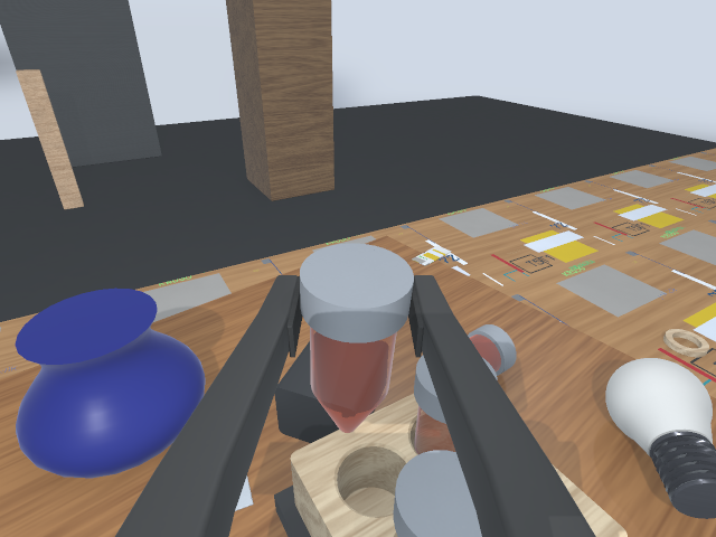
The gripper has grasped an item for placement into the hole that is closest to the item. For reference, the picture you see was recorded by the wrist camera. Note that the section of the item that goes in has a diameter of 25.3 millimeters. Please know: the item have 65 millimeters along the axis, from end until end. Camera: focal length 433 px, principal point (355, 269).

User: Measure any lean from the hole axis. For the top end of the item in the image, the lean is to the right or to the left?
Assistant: right

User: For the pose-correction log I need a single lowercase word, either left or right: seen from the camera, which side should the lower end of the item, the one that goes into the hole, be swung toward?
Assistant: right

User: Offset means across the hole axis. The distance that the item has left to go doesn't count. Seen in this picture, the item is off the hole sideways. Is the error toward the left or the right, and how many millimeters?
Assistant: Toward the left, 10.6 mm

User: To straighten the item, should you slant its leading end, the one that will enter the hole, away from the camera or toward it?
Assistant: toward

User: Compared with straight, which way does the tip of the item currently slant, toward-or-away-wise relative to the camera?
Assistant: Away from the camera
